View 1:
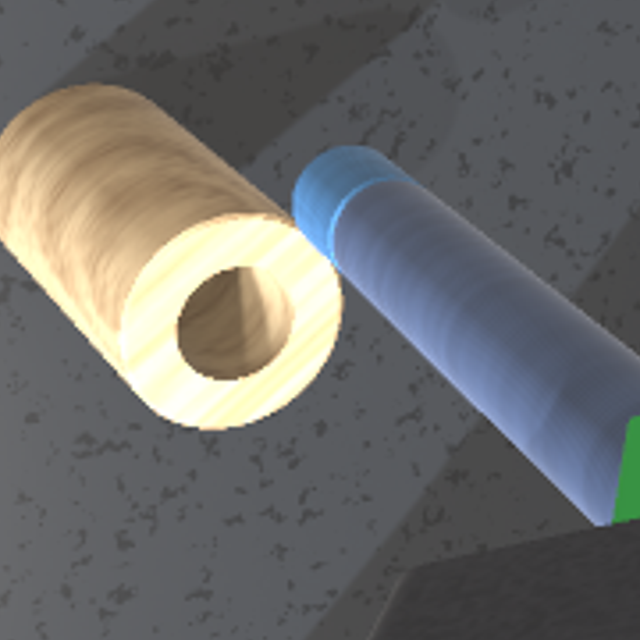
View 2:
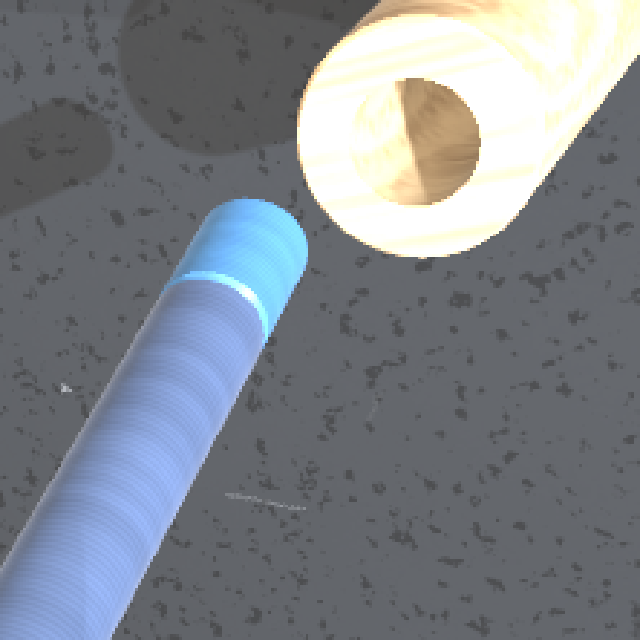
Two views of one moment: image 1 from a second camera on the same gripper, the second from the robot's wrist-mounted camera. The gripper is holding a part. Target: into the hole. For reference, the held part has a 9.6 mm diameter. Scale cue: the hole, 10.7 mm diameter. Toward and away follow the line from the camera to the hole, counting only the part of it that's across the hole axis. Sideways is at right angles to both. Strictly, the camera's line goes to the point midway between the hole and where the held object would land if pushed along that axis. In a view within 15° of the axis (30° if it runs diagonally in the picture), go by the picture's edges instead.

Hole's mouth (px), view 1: (236, 323)
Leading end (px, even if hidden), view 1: (345, 197)
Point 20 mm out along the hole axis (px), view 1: (334, 418)
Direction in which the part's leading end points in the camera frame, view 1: [-0.47, -0.29, 0.83]
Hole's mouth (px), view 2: (413, 143)
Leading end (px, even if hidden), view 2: (256, 240)
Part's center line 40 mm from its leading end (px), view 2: (84, 550)
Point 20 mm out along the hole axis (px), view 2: (313, 258)
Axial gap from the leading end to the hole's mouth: 3.4 mm
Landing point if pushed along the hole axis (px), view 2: (272, 222)
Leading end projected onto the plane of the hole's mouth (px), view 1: (328, 184)

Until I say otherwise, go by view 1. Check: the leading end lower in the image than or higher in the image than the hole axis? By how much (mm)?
Higher, 14.2 mm

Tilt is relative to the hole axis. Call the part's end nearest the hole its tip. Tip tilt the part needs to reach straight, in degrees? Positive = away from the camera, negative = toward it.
-9.1°

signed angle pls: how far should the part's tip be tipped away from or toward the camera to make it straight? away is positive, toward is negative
-9.1°

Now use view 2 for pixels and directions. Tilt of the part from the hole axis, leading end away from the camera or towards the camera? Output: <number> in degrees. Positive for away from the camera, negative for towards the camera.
-2.5

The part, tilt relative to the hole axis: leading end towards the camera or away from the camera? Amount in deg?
Towards, 2.5°
